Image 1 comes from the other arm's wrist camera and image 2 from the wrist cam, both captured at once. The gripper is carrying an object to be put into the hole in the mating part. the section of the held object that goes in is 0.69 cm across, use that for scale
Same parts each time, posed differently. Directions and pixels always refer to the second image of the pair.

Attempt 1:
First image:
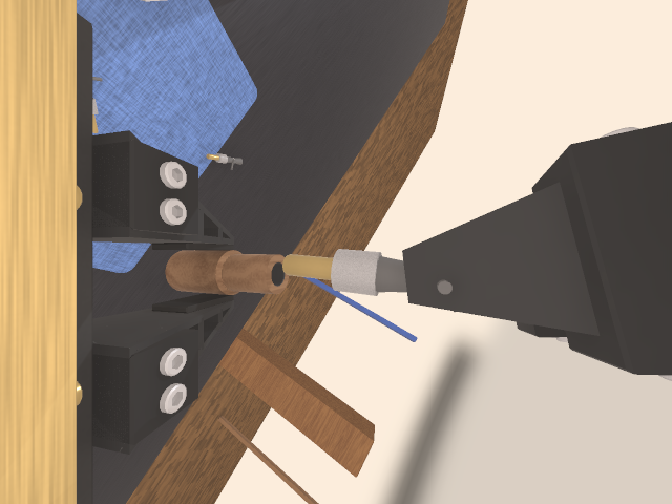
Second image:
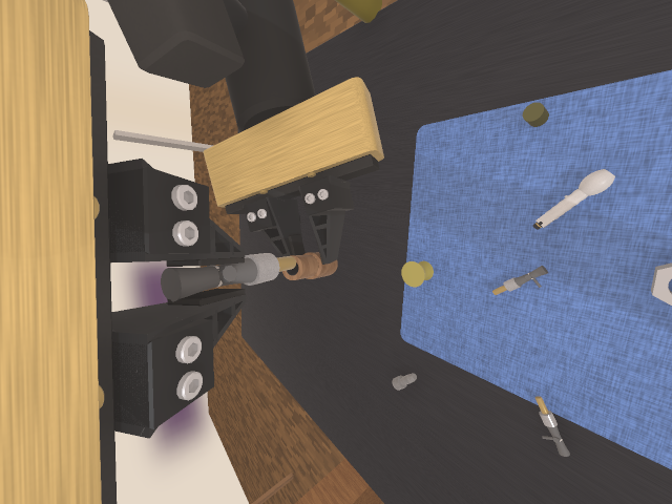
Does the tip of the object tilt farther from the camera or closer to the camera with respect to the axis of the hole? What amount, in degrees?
4 deg closer

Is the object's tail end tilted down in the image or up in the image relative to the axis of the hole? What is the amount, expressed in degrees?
3 deg down
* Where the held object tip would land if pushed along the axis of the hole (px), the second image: [296, 261]
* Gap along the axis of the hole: 5.3 mm

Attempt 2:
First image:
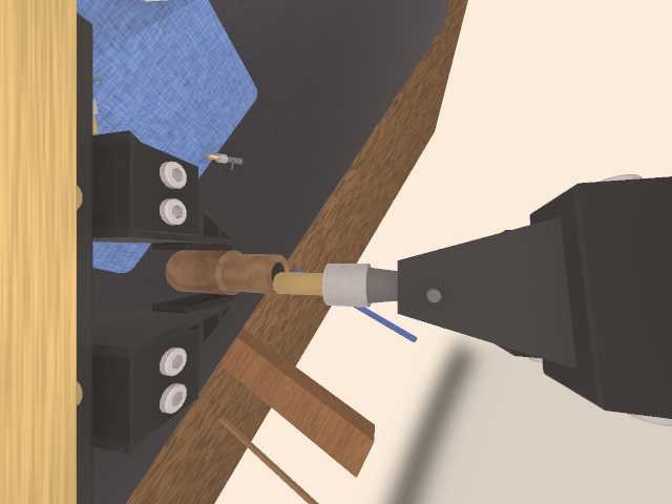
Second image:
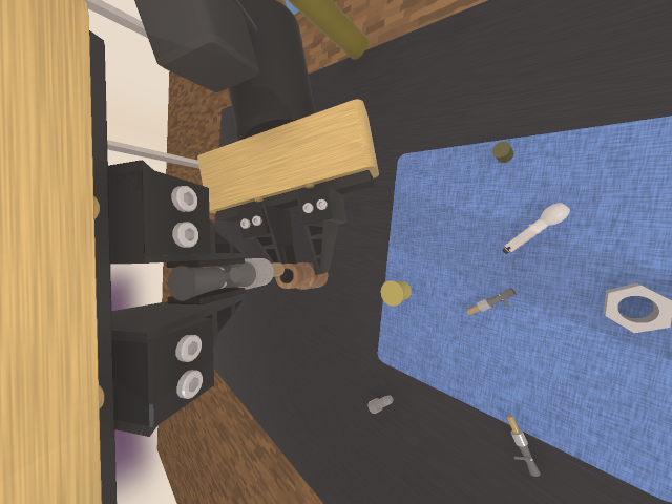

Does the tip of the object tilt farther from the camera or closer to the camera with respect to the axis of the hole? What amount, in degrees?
2 deg farther

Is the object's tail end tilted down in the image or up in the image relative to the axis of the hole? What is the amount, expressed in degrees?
5 deg down
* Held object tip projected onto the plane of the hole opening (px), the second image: [281, 269]
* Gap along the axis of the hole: 2.5 mm

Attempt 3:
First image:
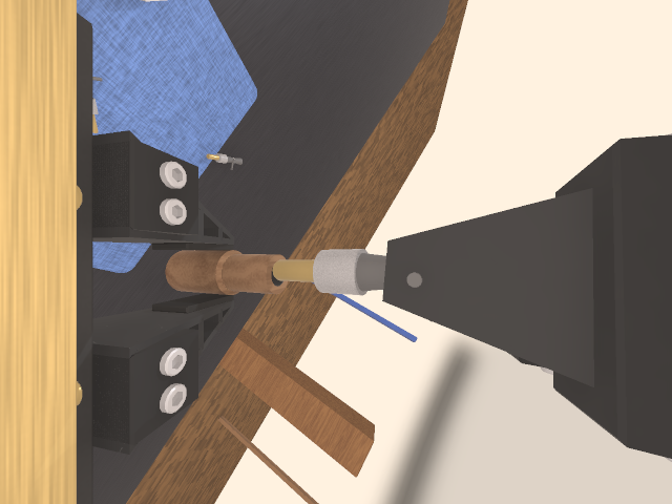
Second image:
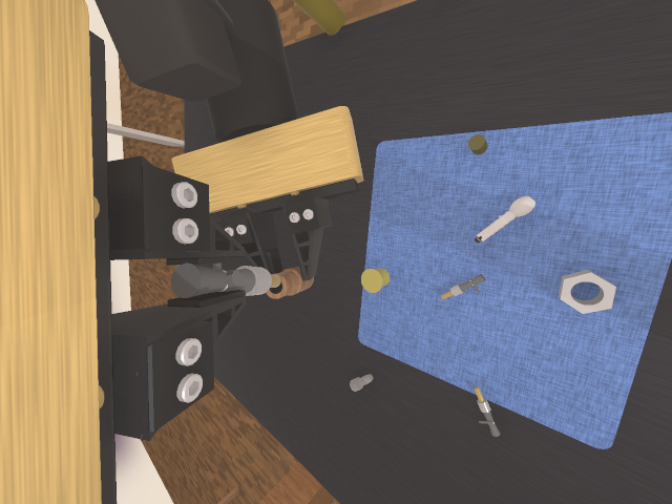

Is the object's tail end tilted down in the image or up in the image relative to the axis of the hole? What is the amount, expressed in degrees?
6 deg up
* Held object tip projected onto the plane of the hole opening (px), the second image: [277, 280]
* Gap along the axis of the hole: 2.1 mm
